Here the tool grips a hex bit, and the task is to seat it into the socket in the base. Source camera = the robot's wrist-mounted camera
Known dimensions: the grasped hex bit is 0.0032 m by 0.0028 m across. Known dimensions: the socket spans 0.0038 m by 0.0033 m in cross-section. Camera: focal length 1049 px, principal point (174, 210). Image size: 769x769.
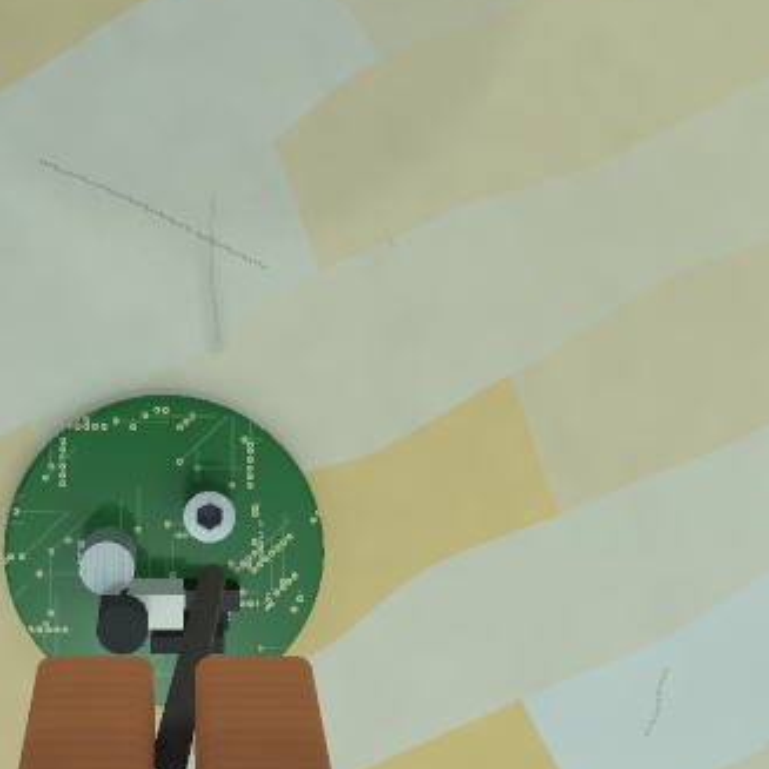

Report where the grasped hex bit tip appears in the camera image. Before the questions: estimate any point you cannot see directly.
(213, 575)
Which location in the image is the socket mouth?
(209, 516)
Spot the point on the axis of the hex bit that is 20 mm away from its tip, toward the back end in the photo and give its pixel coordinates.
(193, 660)
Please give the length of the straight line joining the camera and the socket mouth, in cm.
15.4 cm
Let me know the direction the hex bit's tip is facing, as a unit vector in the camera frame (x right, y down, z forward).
[0.14, -0.07, 0.99]
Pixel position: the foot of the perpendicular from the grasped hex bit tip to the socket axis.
(216, 594)
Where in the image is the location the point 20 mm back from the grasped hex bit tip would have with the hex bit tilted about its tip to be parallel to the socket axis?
(221, 663)
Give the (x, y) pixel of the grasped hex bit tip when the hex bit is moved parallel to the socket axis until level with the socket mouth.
(206, 501)
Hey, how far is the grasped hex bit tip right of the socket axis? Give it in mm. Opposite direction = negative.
-0.2
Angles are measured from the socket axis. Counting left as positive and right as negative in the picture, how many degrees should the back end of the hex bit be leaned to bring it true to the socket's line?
-8°
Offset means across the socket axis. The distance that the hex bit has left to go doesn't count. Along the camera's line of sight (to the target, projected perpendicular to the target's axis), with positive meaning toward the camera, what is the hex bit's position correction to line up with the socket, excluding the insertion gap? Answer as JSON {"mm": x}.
{"mm": -2.3}
